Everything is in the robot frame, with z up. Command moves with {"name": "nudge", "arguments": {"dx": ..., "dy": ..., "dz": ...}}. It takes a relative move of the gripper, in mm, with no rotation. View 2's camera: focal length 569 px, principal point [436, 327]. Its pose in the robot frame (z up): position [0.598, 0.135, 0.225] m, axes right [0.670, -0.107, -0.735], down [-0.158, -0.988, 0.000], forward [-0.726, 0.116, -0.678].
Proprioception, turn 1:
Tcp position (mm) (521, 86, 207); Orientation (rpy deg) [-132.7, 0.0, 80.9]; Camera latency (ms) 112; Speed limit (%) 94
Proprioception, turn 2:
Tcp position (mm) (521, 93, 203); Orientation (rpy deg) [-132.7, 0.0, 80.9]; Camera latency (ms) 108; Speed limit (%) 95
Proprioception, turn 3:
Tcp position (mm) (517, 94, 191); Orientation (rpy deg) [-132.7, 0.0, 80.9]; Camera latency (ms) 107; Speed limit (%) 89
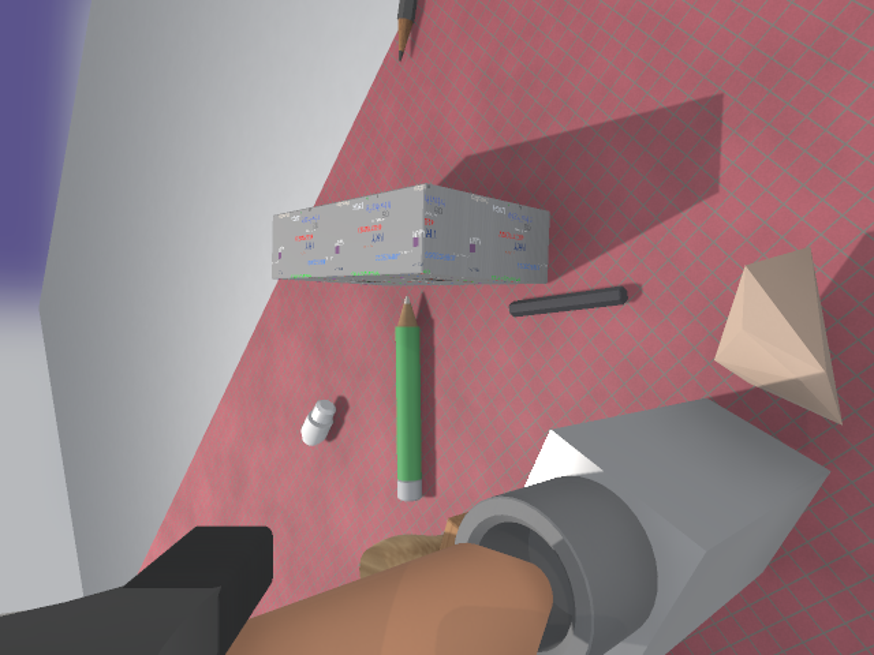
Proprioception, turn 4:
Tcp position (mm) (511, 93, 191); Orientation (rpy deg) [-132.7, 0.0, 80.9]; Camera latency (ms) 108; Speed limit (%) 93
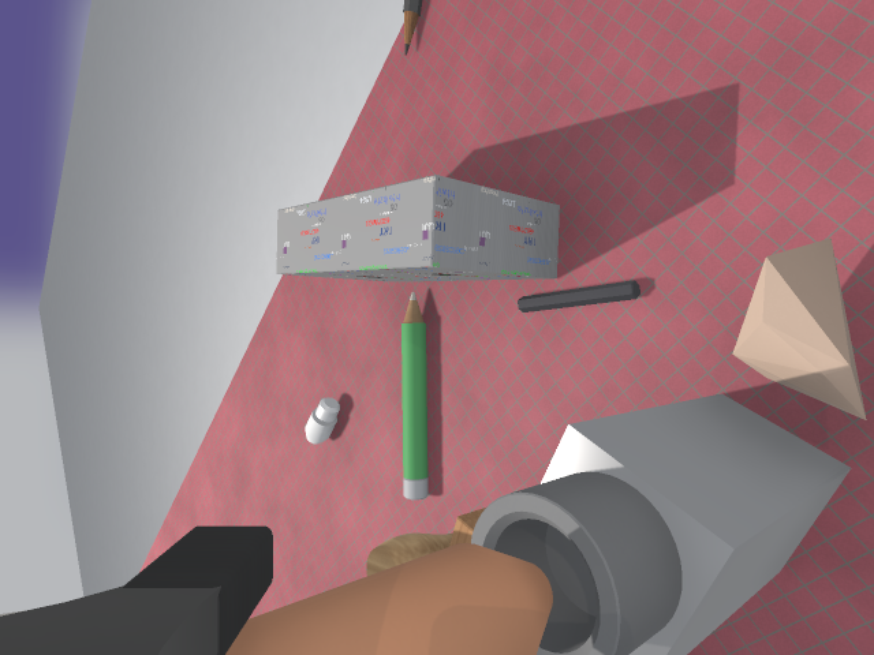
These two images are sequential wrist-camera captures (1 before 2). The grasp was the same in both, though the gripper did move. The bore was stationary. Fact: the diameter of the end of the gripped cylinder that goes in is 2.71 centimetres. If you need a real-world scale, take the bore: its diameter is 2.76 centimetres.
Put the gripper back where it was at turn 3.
{"name": "nudge", "arguments": {"dx": 6, "dy": 1, "dz": 0}}
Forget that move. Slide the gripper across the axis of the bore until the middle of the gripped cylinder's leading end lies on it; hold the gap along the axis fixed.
{"name": "nudge", "arguments": {"dx": 0, "dy": 0, "dz": 0}}
